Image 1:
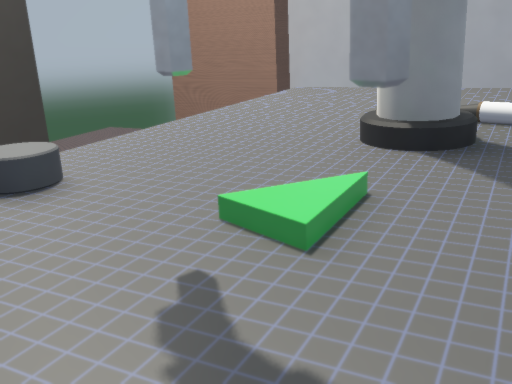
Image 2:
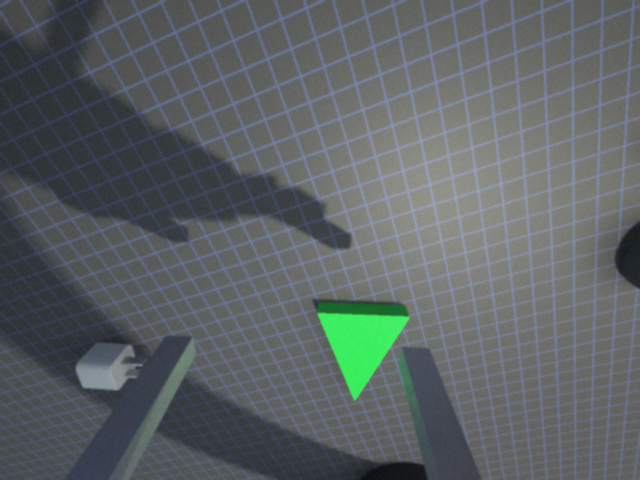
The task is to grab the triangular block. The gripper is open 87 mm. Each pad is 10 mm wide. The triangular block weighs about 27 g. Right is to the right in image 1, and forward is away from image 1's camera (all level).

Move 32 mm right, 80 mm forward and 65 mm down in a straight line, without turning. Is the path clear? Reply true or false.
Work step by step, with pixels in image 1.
Path of the gripper's tip: (255, 79) to (322, 191)
Height above the table: 74 mm to 9 mm
Nothing is in the way.
Answer: true
